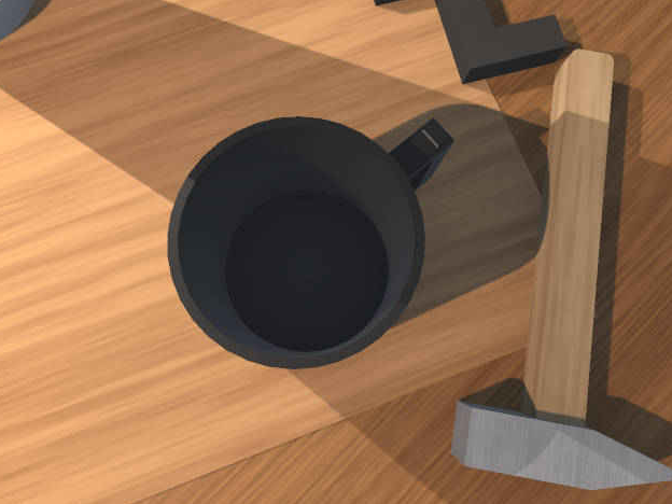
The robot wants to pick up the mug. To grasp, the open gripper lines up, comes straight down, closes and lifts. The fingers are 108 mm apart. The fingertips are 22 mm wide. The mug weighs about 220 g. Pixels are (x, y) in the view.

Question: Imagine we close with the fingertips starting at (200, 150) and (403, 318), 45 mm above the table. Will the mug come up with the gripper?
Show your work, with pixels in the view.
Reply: Way in: clear.
The fingers overlap it by 33 mm from their tips.
Width at the pads: 86 mm
Once gripped, the pads press on it head-on.
Weight: about 220 g
Center of mass: (314, 250), 3 mm horizontally from the middle of where it's gripped
The pads can hold that.
Answer: Yes
